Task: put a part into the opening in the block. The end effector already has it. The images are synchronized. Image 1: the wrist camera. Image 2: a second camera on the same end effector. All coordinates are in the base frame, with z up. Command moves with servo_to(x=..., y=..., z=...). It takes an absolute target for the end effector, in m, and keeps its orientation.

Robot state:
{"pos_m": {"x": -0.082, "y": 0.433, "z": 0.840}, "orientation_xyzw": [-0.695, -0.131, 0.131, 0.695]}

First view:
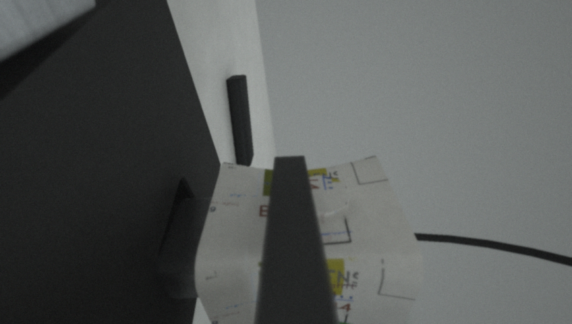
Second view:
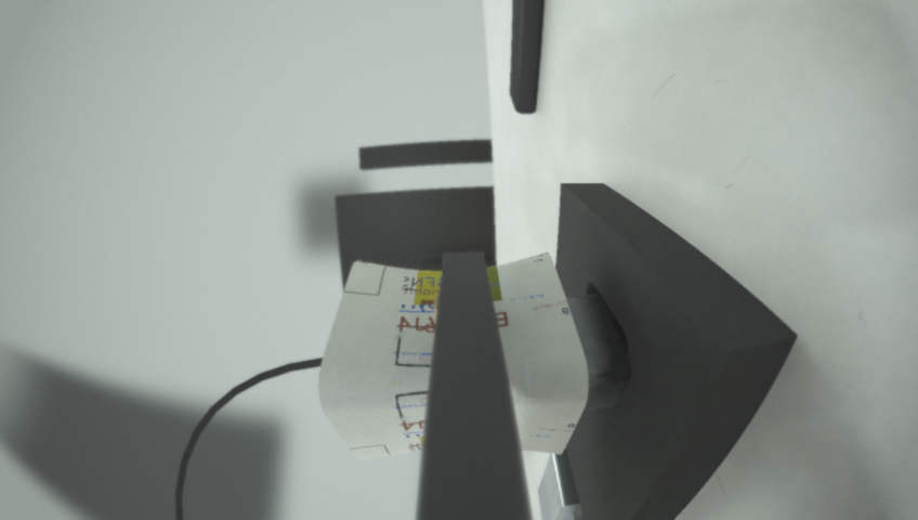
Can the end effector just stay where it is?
servo_to(x=-0.082, y=0.433, z=0.840)
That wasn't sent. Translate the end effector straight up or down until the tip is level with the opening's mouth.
servo_to(x=-0.082, y=0.433, z=0.840)
